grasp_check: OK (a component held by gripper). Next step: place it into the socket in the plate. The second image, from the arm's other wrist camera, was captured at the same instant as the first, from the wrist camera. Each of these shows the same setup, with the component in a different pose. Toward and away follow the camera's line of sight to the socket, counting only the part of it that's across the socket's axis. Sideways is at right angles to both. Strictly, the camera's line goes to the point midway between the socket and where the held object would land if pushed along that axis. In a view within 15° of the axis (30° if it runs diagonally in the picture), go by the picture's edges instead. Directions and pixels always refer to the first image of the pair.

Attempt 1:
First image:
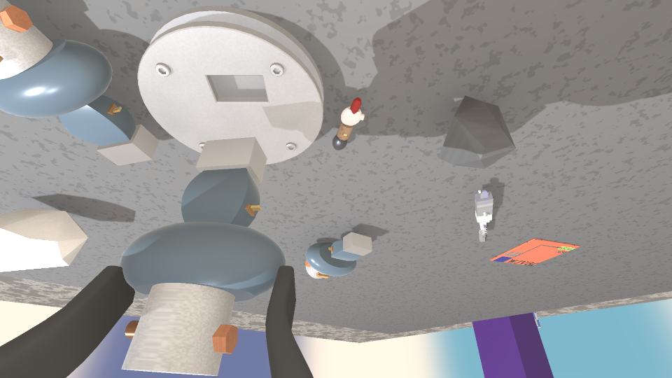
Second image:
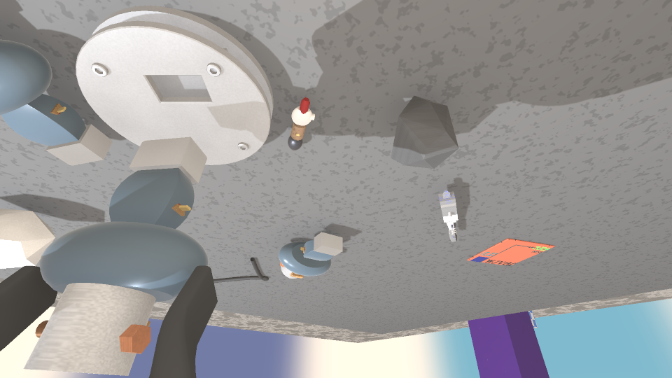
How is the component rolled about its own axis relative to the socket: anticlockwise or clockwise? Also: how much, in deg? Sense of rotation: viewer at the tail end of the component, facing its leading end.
10 degrees anticlockwise
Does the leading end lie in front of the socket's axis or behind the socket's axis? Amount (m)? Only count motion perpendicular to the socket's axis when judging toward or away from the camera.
0.008 m behind
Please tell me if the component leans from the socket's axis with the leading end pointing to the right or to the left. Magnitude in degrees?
3 degrees right
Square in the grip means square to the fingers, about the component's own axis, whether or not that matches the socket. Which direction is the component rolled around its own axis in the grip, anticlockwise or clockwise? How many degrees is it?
10 degrees anticlockwise
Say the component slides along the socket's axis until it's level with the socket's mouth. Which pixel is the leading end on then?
(246, 107)

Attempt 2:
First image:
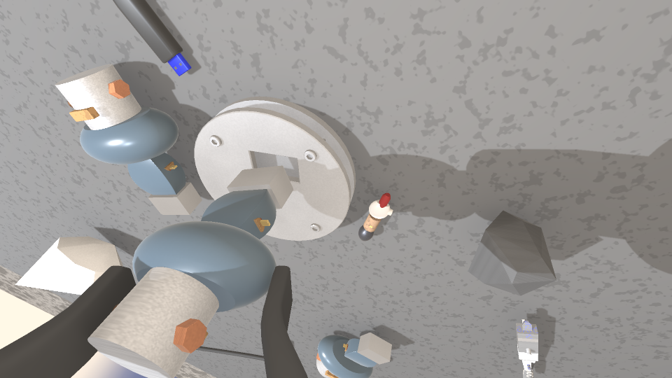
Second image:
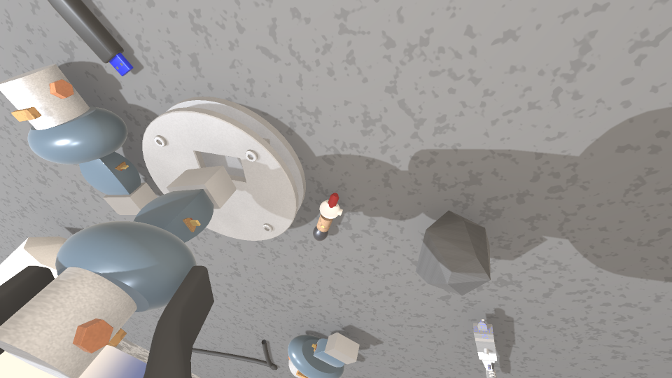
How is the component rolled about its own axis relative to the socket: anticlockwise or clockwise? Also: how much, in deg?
18 degrees anticlockwise
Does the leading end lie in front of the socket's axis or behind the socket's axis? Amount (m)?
0.000 m
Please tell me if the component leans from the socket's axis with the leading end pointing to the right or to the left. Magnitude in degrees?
3 degrees right
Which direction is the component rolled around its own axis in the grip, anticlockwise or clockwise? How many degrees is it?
18 degrees anticlockwise
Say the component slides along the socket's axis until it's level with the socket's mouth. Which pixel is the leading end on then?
(275, 168)

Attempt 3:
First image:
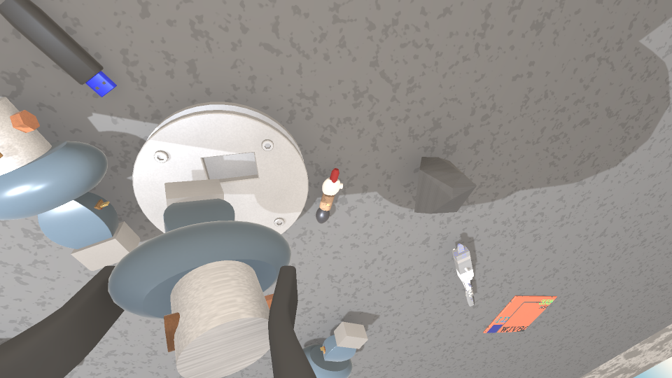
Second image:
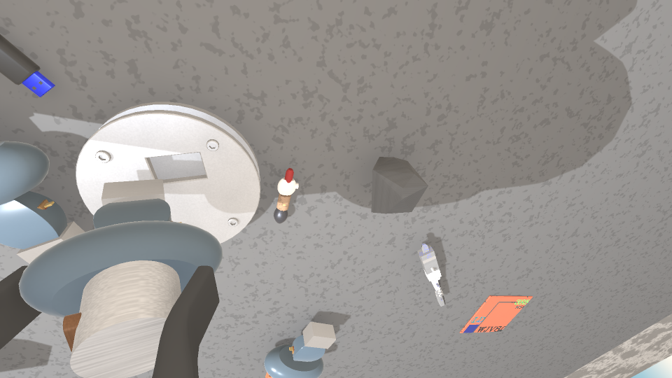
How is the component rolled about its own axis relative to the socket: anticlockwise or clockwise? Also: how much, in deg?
12 degrees clockwise
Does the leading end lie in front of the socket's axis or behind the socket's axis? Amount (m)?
0.010 m behind
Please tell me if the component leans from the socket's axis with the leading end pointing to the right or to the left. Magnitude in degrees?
14 degrees left
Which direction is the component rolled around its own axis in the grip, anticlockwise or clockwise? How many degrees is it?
11 degrees clockwise
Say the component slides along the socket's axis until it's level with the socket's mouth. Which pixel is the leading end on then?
(195, 181)

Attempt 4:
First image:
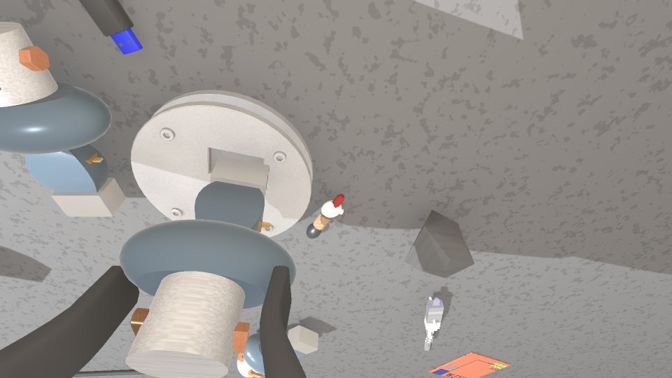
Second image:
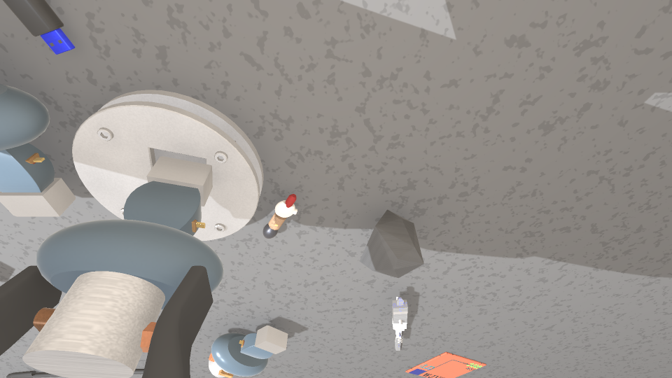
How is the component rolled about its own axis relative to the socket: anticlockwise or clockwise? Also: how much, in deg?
0 degrees
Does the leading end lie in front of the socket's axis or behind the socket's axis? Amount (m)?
0.000 m
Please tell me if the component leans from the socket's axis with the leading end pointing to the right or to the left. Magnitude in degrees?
1 degree left
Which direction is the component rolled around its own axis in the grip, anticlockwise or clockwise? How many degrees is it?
14 degrees clockwise
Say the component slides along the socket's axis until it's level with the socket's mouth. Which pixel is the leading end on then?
(244, 170)
